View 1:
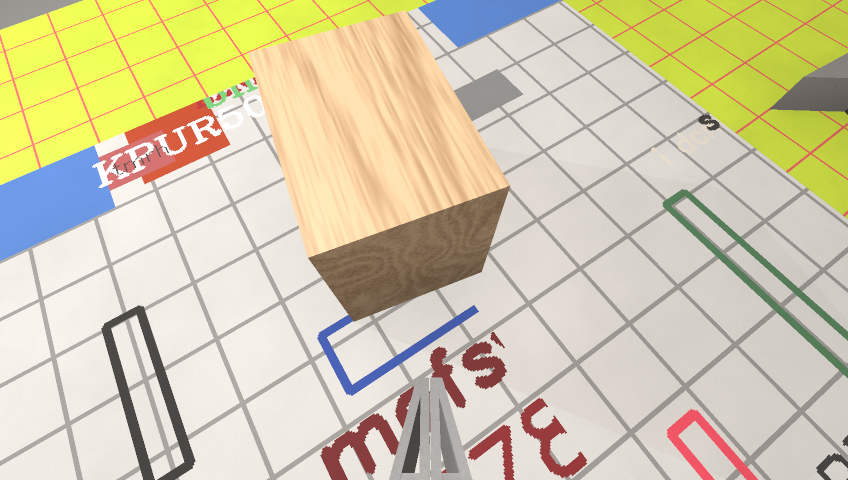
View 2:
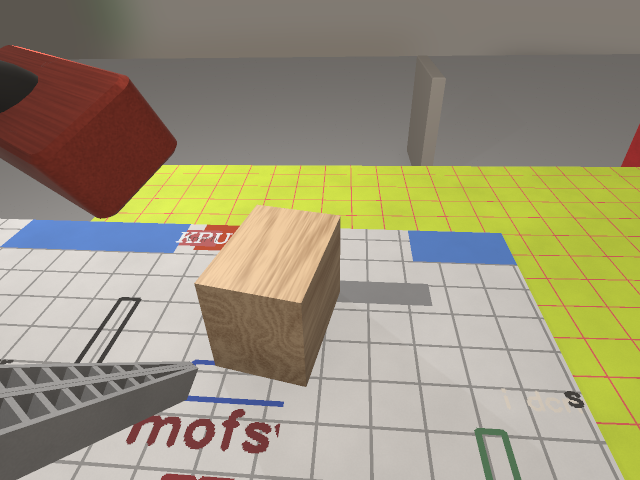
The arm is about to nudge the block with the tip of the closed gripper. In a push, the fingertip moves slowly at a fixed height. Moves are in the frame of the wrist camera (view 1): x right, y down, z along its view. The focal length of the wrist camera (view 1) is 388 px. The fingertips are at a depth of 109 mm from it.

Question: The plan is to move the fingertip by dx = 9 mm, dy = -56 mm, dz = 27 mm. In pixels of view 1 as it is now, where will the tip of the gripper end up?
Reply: [454, 207]

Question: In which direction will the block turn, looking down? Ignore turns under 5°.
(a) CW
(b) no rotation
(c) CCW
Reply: c
